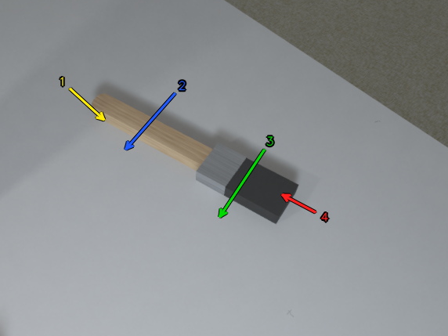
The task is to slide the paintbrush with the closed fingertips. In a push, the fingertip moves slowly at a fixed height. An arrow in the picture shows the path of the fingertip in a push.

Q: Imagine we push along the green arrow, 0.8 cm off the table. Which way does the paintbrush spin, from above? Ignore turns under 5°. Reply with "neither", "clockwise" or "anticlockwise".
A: clockwise

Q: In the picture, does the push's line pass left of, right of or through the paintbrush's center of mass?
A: Right of it

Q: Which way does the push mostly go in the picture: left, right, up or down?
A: down

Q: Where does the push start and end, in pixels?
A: From (264, 150) to (220, 216)
